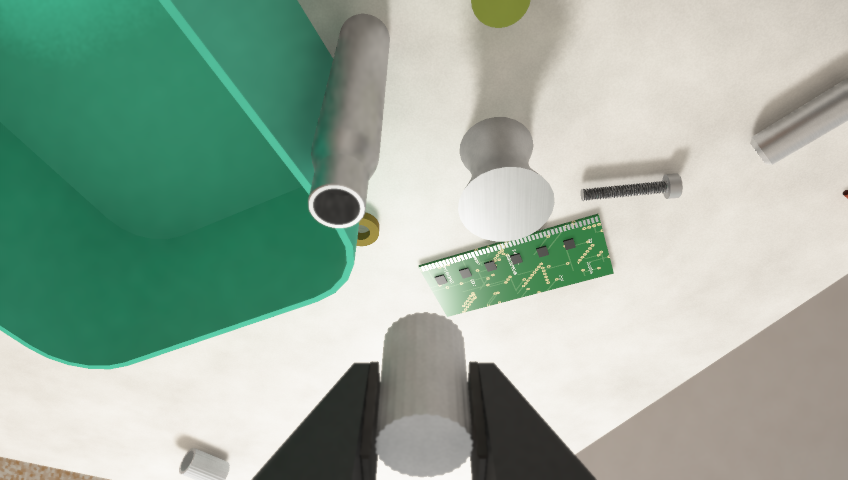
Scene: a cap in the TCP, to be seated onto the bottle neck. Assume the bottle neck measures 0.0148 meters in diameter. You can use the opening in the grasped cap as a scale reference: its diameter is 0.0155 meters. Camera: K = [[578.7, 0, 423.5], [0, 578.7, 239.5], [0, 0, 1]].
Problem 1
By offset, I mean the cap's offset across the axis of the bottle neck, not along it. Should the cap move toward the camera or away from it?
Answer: toward
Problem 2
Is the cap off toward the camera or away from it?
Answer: away
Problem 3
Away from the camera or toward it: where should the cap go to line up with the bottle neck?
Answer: Toward it
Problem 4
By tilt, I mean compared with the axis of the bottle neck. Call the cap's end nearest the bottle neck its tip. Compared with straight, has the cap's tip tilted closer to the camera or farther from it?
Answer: Farther from the camera.
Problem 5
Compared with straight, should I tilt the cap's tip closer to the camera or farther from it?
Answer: Closer to the camera.
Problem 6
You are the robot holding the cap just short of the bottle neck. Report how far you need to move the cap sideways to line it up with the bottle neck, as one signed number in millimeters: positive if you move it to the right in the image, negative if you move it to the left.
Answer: -24.4 mm
